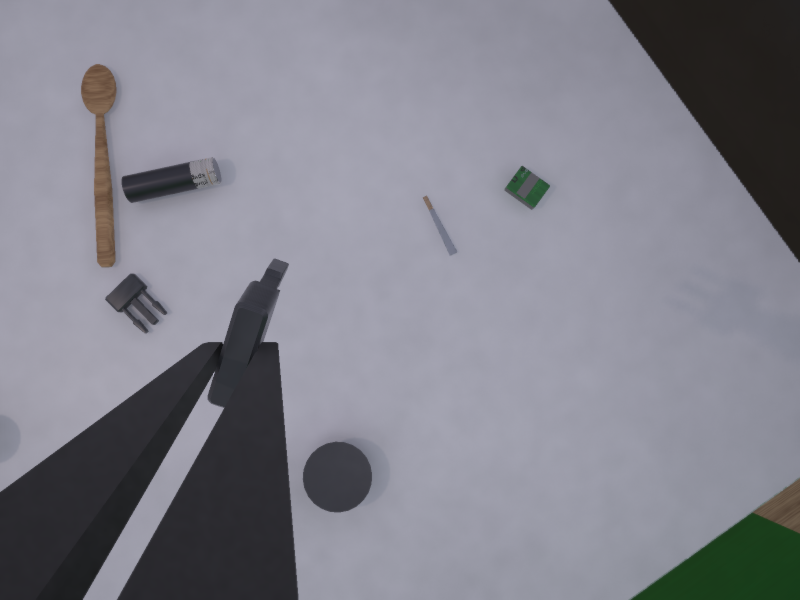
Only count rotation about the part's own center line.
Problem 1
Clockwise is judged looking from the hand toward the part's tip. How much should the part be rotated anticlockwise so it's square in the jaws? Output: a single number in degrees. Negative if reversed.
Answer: 21
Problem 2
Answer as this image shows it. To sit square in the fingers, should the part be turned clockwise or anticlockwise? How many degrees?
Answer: Anticlockwise, 21°
